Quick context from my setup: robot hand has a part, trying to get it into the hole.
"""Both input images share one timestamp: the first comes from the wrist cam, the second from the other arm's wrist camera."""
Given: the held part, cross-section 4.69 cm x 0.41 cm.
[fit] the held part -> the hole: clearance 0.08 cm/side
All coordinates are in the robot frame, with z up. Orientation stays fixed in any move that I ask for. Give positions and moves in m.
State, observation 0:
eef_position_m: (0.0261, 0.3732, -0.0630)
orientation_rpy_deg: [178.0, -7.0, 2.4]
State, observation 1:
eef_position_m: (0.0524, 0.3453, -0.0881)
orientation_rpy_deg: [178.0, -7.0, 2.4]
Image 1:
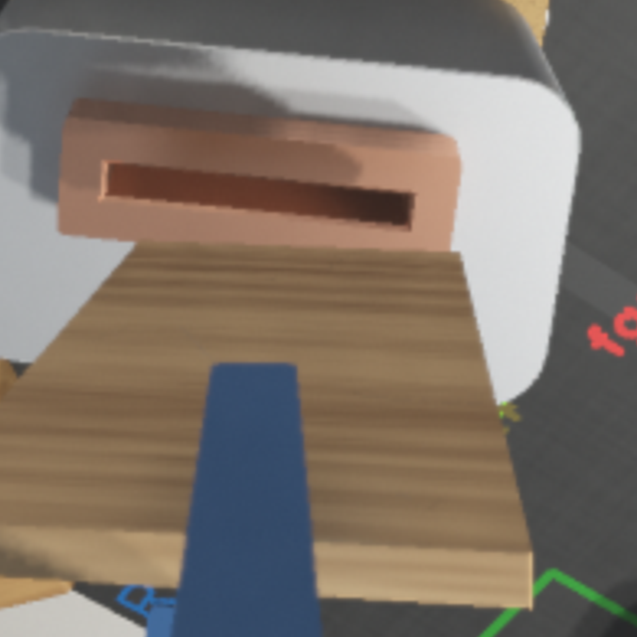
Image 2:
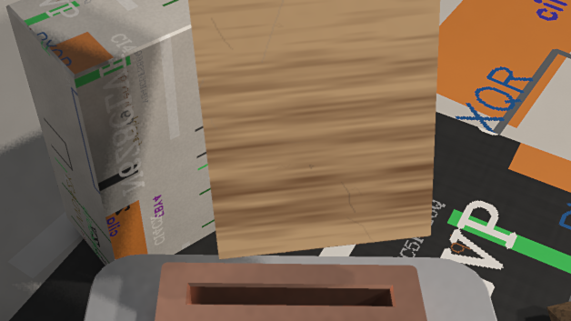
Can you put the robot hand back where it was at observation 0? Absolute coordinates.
(0.0261, 0.3732, -0.0630)
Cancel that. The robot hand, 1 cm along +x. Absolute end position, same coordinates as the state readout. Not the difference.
(0.0624, 0.3453, -0.0881)
